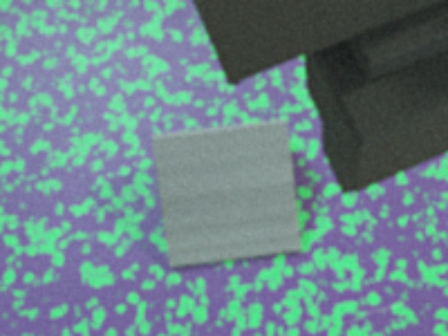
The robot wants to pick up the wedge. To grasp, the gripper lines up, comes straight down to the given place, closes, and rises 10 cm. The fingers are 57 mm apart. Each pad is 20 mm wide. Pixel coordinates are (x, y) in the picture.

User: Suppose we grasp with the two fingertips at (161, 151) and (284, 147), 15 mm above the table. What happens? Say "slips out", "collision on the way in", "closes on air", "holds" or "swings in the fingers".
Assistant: collision on the way in
